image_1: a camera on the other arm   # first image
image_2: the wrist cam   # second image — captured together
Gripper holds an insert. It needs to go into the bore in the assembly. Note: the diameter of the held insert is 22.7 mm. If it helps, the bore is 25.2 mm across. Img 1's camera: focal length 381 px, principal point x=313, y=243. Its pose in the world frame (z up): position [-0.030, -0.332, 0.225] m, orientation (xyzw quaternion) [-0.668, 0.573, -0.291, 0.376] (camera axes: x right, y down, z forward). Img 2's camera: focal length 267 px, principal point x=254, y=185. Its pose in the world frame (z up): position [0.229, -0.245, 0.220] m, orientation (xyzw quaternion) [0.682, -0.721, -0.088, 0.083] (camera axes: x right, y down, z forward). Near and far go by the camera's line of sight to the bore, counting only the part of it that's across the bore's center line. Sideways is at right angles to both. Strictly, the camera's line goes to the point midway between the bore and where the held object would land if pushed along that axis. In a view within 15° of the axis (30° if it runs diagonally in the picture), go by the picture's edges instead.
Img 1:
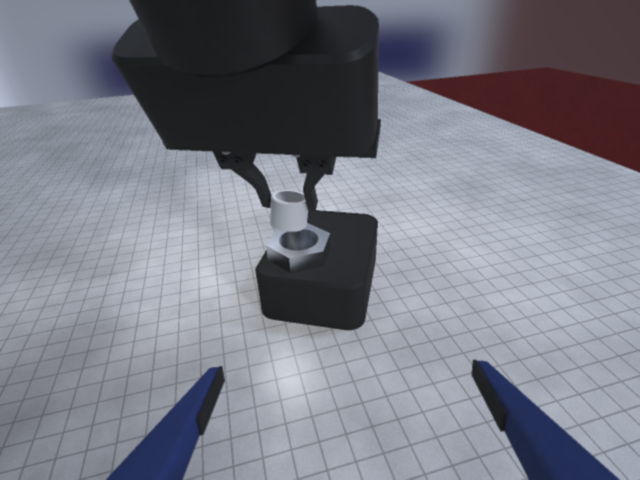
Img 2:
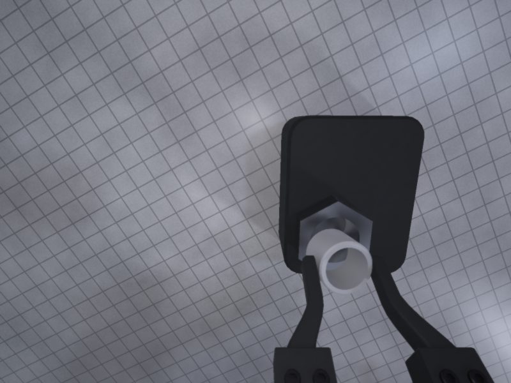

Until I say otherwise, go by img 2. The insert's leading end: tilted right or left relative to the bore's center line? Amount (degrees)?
Left, 9 degrees
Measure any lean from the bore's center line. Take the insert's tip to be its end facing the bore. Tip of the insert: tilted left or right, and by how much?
Left by 9°
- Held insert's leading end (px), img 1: x=288, y=223
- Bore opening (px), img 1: x=298, y=239
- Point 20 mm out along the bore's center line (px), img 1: x=296, y=211
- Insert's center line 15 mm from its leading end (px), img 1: x=290, y=200
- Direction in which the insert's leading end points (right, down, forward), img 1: [-0.10, 0.87, 0.48]
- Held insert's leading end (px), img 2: x=329, y=252
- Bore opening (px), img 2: x=334, y=240
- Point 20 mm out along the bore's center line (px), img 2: x=348, y=260
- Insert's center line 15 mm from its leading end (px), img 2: x=344, y=266
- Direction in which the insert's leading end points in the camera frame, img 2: [-0.12, -0.13, 0.98]
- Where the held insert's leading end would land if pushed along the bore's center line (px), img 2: x=323, y=241
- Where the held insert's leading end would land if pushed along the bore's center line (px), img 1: x=289, y=238
